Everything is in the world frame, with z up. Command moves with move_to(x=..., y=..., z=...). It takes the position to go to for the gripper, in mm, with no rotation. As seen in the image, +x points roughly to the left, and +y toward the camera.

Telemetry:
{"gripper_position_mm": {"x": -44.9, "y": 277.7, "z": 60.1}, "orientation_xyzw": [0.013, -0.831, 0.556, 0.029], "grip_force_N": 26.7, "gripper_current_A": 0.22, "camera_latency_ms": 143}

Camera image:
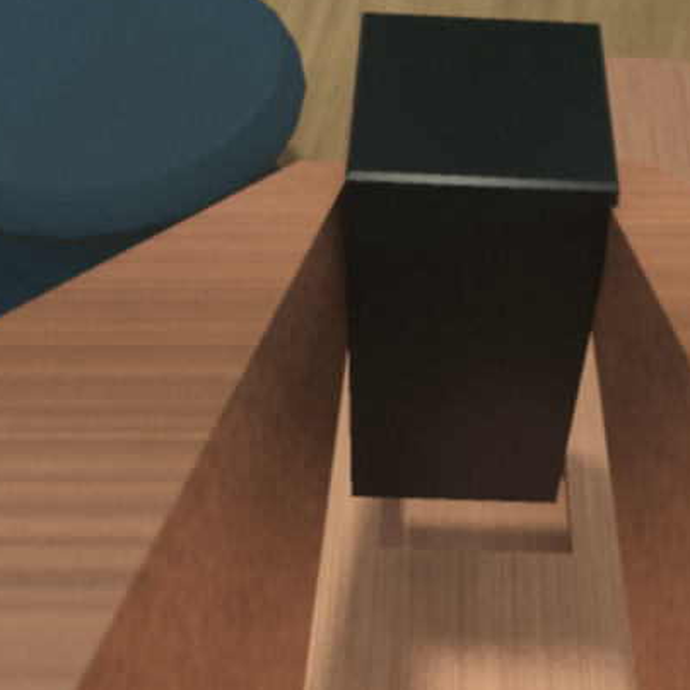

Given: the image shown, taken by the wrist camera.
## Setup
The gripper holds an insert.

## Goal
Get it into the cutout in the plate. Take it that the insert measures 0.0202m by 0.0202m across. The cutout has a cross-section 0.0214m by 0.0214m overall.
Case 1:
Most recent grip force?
26.7 N

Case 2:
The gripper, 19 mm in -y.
move_to(x=-44.9, y=258.7, z=60.1)

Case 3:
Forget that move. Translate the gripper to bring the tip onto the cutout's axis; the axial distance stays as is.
move_to(x=-48.3, y=273.0, z=60.1)
